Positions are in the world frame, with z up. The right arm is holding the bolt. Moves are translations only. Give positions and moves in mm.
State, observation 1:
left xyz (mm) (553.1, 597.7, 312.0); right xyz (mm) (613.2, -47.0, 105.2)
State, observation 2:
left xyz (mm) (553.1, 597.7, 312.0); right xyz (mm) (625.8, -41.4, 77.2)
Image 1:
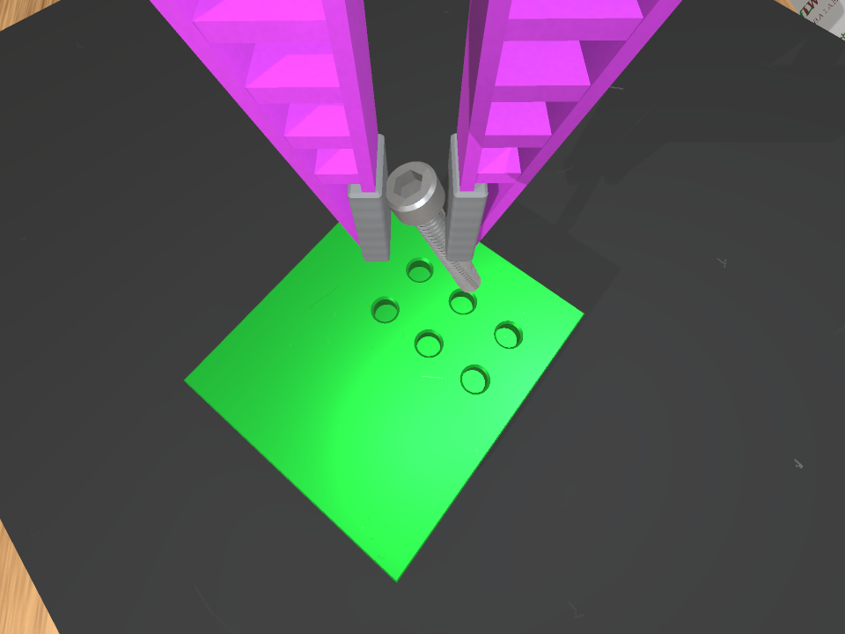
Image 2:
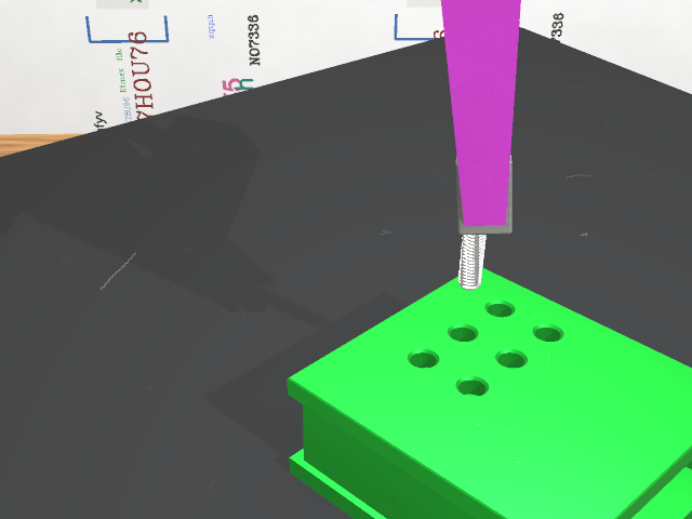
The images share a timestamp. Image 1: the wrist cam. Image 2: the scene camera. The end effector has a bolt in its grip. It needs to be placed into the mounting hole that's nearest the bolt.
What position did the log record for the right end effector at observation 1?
(613.2, -47.0, 105.2)
